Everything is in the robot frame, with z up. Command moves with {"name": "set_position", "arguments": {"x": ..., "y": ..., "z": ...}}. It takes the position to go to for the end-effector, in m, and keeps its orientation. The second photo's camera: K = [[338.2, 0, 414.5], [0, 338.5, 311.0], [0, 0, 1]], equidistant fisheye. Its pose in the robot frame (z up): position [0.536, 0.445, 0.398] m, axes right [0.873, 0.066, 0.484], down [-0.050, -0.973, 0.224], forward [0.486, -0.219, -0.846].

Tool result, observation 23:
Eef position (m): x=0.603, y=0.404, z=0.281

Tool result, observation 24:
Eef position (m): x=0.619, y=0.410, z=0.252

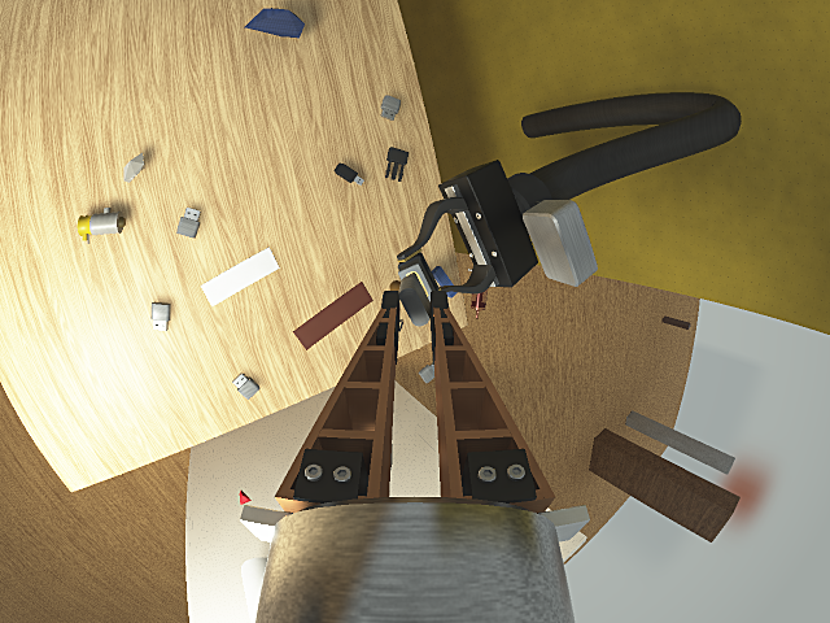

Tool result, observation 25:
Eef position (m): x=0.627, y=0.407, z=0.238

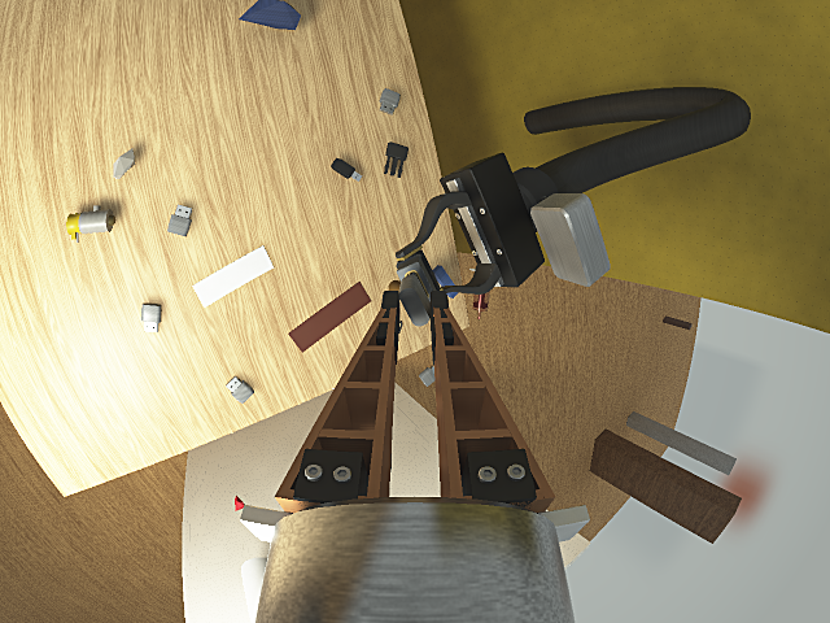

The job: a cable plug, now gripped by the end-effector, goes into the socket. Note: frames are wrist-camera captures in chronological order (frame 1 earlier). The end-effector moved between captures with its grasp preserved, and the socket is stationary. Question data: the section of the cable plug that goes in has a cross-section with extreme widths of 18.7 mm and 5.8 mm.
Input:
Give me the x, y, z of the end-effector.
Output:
x=0.627, y=0.407, z=0.238
